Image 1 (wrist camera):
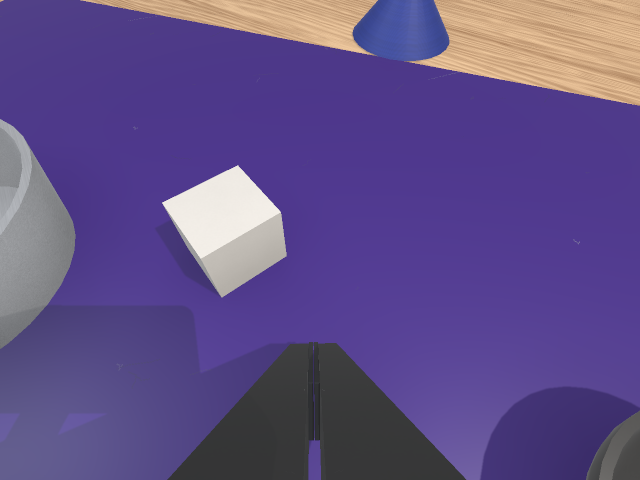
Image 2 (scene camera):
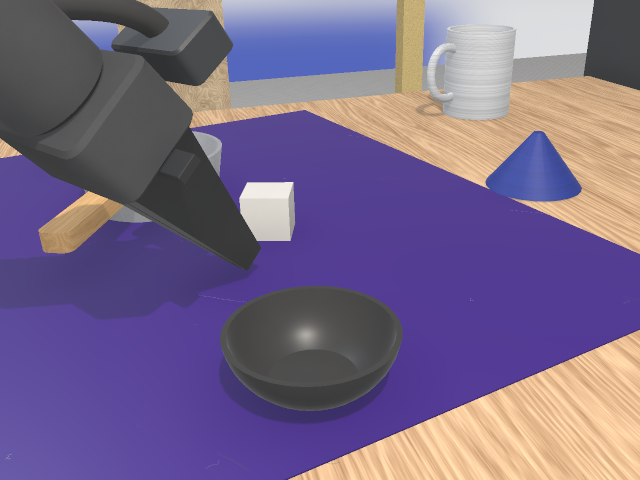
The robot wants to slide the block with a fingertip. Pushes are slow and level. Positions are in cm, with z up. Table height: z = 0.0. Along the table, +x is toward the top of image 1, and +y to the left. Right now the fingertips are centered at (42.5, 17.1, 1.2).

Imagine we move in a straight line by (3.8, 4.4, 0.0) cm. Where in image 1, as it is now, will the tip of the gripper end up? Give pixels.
(212, 272)

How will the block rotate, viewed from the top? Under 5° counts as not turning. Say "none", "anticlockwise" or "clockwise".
clockwise
